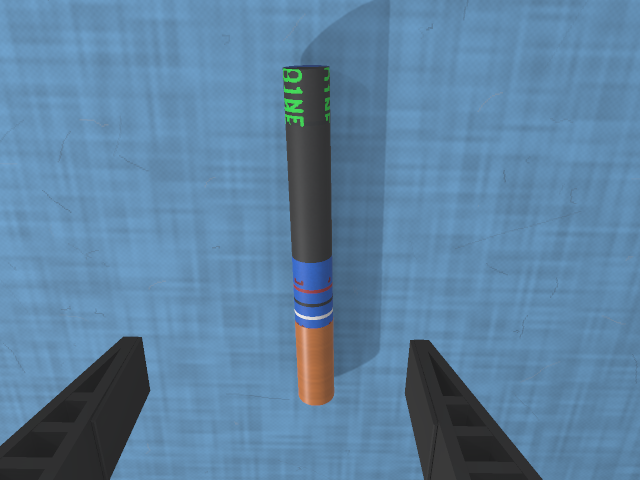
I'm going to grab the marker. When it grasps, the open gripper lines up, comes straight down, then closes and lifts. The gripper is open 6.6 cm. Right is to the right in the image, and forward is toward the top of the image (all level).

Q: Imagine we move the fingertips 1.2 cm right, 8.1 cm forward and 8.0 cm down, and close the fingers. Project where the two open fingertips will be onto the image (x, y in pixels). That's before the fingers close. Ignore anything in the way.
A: [225, 15] and [422, 18]

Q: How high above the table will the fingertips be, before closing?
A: 0.5 cm

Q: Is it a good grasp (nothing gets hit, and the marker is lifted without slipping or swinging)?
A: No
